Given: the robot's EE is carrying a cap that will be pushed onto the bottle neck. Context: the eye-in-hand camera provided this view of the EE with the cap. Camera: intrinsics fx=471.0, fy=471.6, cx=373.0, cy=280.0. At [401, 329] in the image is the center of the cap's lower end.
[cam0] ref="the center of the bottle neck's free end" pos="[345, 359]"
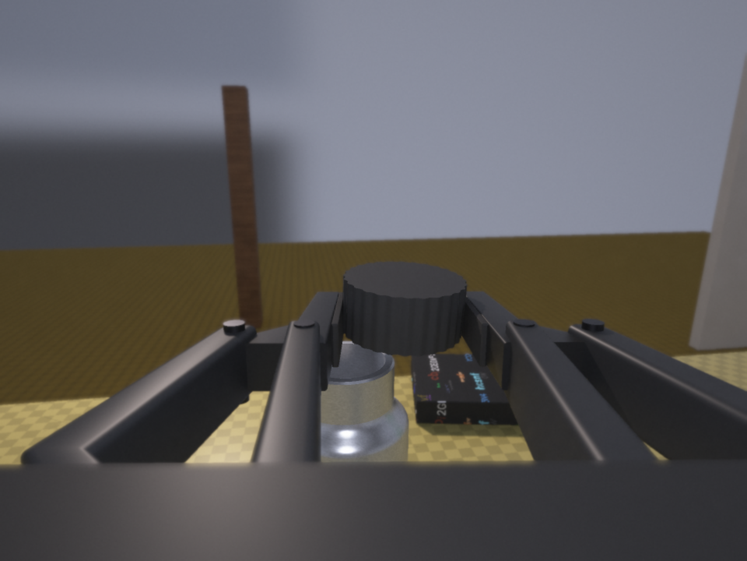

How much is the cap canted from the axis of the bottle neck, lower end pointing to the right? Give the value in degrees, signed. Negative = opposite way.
-3

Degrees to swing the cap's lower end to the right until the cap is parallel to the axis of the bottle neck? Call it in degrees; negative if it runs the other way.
+3

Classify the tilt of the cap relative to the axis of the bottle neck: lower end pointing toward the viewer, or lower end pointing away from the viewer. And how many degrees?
2° away

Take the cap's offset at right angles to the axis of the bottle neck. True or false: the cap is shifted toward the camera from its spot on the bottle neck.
False

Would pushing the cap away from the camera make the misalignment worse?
Yes

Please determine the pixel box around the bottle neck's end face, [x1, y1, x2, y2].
[297, 341, 392, 382]

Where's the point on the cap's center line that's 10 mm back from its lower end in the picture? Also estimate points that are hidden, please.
[403, 297]

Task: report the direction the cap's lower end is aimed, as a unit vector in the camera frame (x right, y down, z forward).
[-0.05, 0.95, 0.30]

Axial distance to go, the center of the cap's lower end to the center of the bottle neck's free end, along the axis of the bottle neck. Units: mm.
8 mm

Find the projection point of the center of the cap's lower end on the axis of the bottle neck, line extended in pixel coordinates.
[344, 333]

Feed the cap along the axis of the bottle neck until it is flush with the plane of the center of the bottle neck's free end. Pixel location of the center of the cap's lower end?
[400, 355]

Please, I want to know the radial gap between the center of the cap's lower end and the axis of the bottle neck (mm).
17
